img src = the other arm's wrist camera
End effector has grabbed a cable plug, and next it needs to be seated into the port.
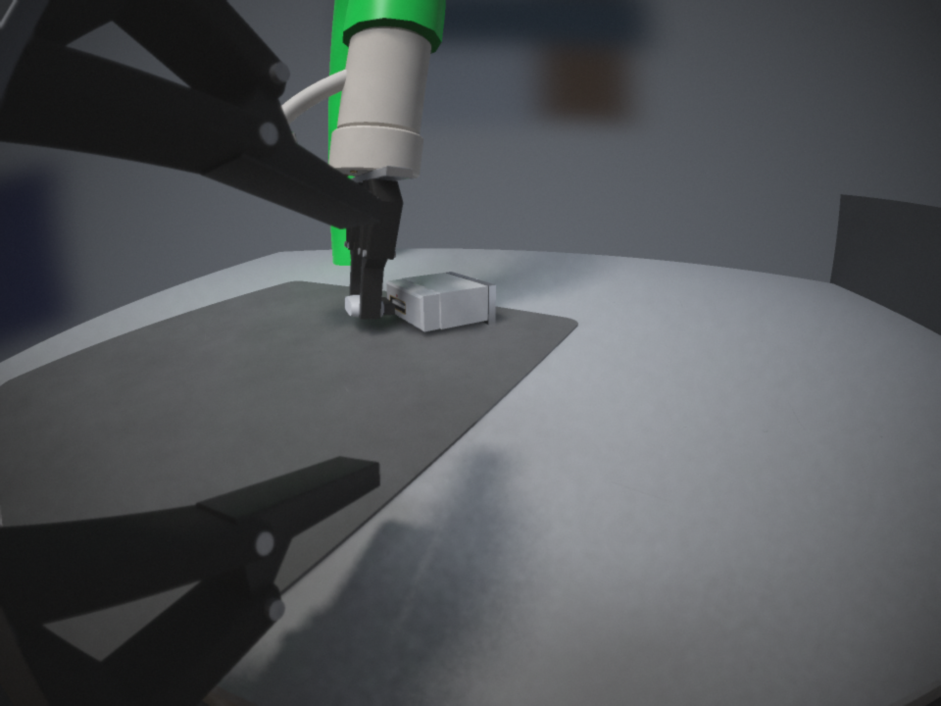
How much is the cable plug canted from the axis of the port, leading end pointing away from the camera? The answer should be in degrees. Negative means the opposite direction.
-5
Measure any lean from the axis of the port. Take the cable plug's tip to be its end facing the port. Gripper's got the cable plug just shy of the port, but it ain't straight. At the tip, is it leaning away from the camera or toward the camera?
Toward
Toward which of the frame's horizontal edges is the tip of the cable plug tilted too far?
Toward the bottom edge
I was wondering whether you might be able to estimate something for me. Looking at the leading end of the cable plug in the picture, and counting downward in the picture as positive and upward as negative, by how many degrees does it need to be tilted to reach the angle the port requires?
-9°
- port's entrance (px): (397, 304)
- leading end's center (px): (389, 305)
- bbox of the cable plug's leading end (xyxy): [384, 296, 395, 315]
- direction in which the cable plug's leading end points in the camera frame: [0.89, -0.05, 0.45]
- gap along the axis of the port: 6 mm
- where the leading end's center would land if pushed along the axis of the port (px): (396, 304)
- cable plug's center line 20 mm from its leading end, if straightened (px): (365, 309)
